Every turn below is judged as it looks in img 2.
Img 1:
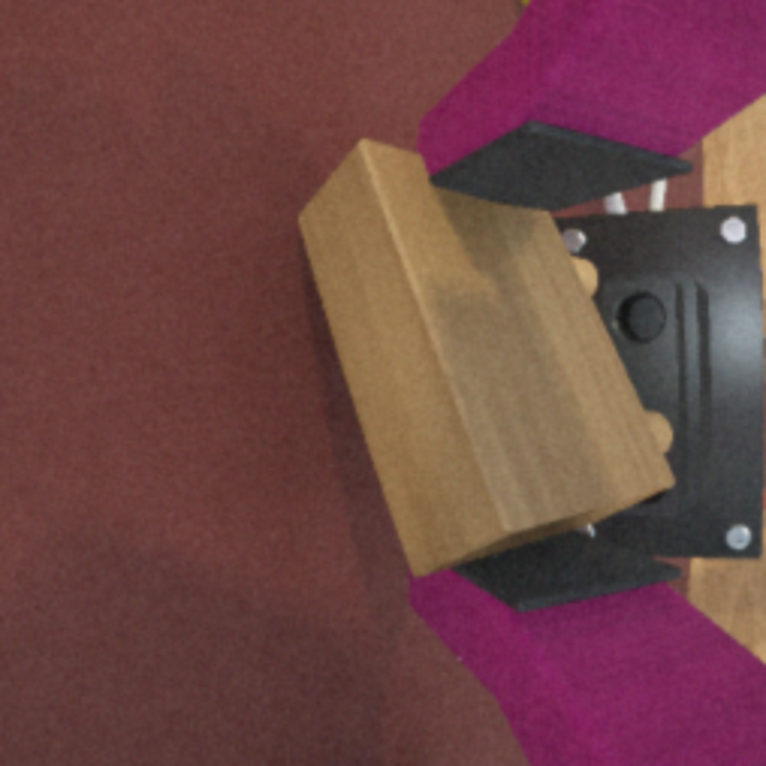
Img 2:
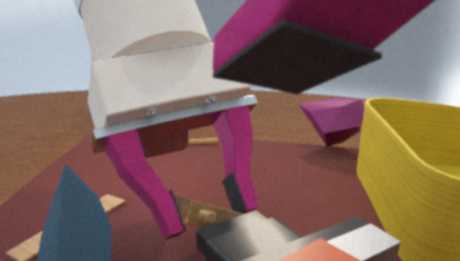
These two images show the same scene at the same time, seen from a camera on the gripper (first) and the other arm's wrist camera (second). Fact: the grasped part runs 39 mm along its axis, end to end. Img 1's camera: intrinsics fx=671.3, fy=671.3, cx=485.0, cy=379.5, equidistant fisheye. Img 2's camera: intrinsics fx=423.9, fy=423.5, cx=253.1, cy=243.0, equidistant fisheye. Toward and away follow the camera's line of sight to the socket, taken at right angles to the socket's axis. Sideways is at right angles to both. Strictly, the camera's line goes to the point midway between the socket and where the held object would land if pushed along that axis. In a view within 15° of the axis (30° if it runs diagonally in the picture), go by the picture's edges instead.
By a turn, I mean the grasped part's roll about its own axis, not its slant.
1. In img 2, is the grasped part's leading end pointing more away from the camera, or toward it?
toward

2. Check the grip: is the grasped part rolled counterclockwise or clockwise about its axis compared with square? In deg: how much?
30° clockwise
